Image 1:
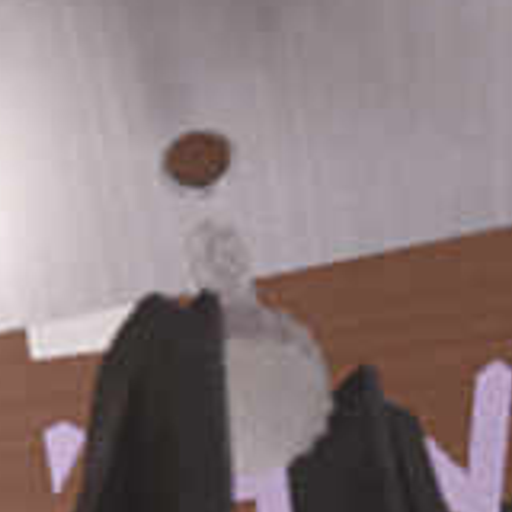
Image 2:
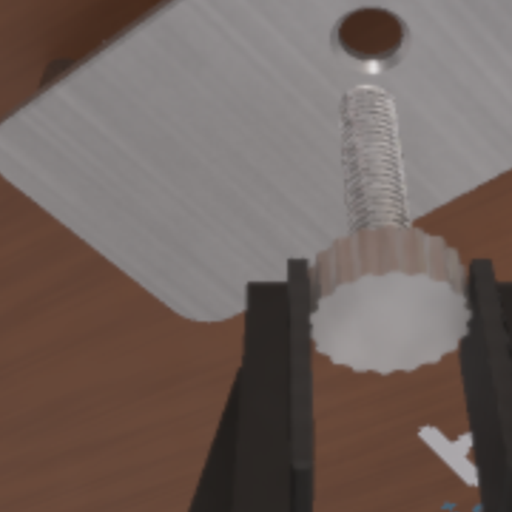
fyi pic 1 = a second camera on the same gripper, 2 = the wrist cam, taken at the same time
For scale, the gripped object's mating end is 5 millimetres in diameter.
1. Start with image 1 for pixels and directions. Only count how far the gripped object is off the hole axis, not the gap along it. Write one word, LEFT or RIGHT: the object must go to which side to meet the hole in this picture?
RIGHT

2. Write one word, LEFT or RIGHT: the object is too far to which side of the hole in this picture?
LEFT

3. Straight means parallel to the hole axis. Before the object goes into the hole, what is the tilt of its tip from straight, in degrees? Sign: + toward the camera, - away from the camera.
-6°

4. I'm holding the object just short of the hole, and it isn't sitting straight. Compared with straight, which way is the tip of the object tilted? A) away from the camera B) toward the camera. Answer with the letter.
A

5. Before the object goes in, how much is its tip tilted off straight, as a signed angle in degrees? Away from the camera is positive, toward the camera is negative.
+6°

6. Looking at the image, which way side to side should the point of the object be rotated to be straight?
Left

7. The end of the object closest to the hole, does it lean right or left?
It leans right.

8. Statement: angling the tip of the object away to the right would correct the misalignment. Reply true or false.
false

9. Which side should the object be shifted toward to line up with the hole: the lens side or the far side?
the lens side

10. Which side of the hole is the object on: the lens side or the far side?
the far side
